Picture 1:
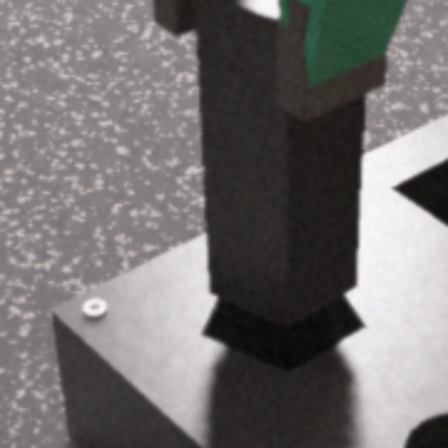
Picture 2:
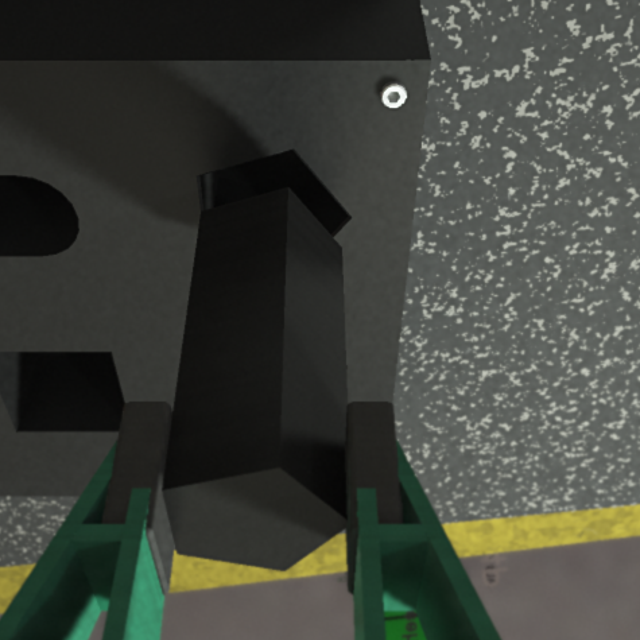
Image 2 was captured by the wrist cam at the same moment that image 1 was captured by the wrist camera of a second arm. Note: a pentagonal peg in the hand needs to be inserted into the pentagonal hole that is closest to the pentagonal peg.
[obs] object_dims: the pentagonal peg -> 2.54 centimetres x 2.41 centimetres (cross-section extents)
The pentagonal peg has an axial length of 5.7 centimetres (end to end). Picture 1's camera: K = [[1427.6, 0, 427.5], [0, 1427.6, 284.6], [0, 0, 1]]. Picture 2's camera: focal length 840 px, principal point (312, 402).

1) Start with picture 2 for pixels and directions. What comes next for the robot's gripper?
It's lined up and straight, so guide it straight in.
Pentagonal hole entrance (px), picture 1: (282, 313)
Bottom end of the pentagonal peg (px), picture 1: (282, 275)
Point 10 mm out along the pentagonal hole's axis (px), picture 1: (282, 269)
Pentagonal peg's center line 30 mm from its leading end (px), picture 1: (281, 129)
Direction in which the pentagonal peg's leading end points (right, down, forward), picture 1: [-0.06, 0.76, 0.64]
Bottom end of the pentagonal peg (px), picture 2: (266, 247)
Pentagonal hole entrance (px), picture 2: (268, 217)
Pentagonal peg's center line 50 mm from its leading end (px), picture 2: (253, 480)
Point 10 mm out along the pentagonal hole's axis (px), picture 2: (267, 252)
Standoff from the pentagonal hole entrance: 9 mm
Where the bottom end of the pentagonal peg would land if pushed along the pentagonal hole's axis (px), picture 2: (268, 216)
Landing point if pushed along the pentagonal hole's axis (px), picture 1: (282, 313)
